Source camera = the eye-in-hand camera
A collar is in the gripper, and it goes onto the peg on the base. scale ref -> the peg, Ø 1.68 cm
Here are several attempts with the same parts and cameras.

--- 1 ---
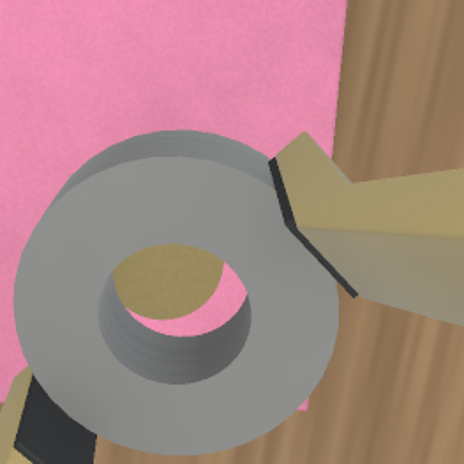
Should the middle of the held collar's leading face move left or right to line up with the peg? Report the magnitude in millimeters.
2 mm left
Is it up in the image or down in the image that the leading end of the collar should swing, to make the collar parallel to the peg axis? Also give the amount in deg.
6 deg down
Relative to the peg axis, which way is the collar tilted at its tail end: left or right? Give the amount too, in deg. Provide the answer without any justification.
7 deg left

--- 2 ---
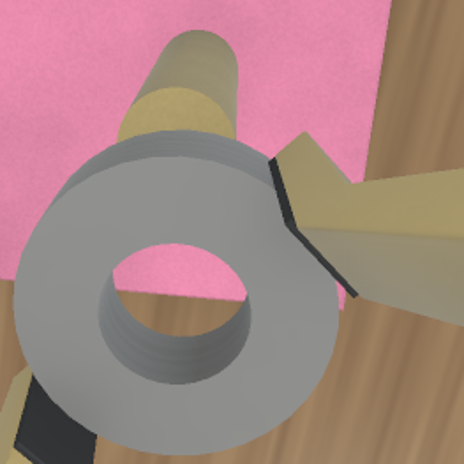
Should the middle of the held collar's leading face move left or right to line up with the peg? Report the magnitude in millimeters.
4 mm left
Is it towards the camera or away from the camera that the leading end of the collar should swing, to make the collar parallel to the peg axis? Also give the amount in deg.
0 deg
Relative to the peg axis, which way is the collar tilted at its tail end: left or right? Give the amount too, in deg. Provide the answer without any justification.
0 deg

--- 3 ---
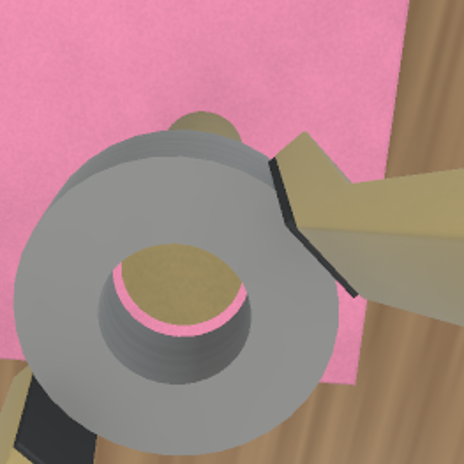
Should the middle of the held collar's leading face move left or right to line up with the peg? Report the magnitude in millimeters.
0 mm
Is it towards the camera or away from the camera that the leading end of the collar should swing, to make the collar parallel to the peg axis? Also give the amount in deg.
0 deg
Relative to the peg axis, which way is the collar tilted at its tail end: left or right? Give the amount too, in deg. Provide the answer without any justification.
0 deg

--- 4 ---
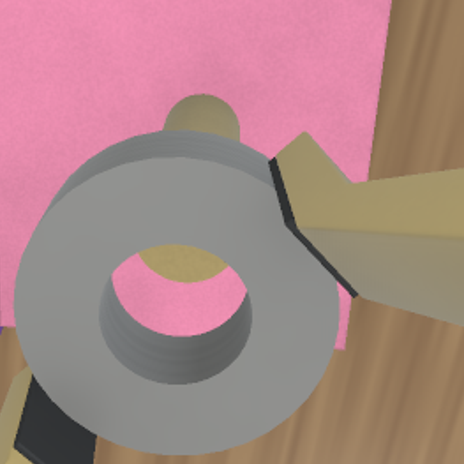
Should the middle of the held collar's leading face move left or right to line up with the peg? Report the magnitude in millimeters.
0 mm
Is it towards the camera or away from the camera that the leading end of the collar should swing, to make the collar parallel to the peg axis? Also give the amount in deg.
0 deg
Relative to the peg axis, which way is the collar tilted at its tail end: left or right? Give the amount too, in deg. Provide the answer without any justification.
1 deg right

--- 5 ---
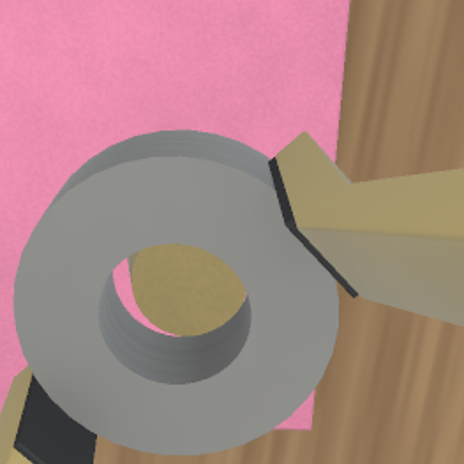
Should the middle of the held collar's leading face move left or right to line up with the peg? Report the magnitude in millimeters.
2 mm right
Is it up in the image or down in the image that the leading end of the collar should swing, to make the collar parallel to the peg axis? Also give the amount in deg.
8 deg down
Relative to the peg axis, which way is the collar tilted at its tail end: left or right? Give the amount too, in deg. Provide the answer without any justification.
9 deg left

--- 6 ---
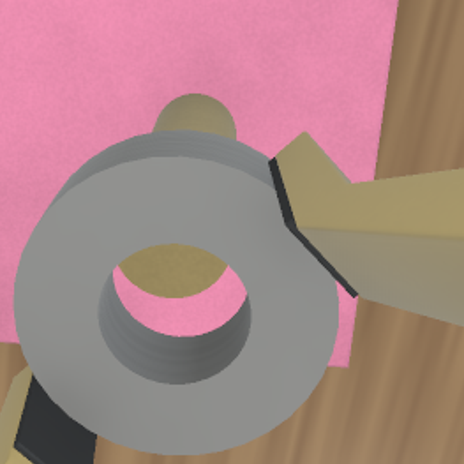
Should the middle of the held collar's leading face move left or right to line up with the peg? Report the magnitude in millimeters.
2 mm left
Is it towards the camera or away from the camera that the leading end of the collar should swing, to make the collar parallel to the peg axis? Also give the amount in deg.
0 deg
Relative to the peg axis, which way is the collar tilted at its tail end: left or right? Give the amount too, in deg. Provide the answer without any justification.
0 deg

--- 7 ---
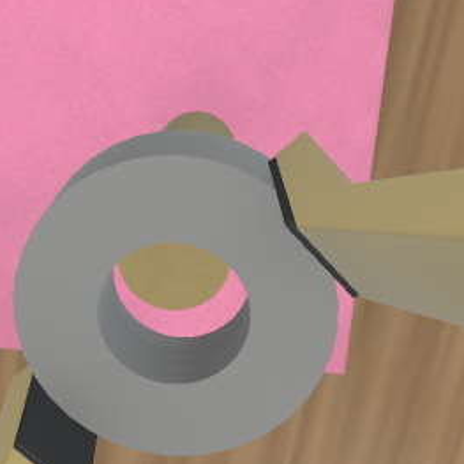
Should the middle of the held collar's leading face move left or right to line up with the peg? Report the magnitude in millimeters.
2 mm left
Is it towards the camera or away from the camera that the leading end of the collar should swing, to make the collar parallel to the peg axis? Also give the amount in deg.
0 deg
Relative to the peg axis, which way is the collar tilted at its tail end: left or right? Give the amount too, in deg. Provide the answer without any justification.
1 deg left
